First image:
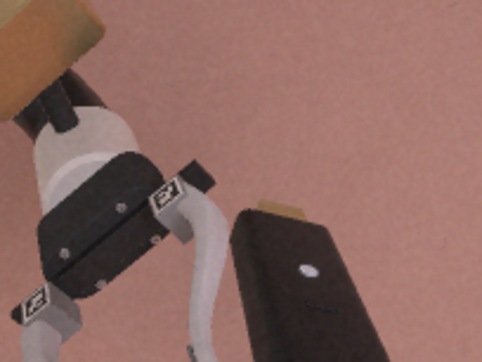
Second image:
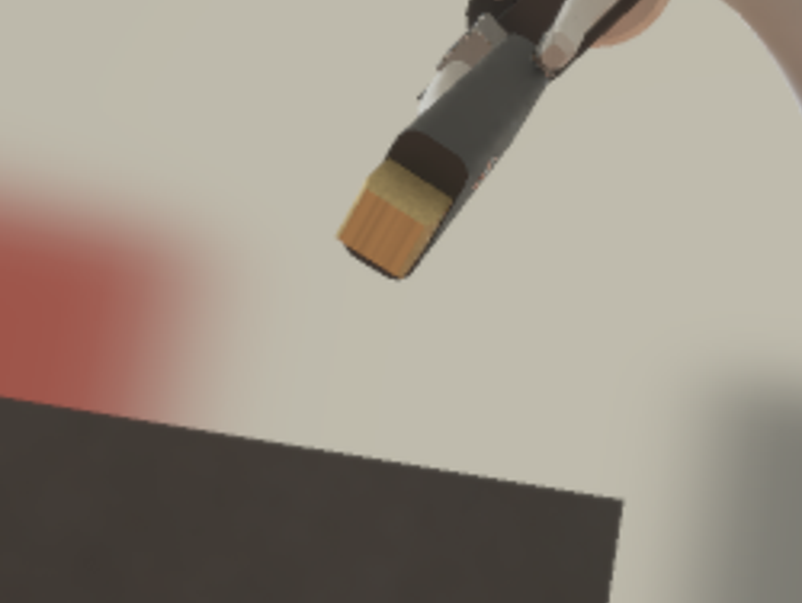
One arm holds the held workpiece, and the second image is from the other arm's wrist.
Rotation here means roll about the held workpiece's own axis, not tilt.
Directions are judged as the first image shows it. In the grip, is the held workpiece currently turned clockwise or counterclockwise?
Clockwise

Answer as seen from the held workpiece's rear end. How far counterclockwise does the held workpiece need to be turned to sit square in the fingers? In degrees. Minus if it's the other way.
+14

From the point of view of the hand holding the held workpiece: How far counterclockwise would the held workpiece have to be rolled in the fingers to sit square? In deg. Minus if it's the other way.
+14
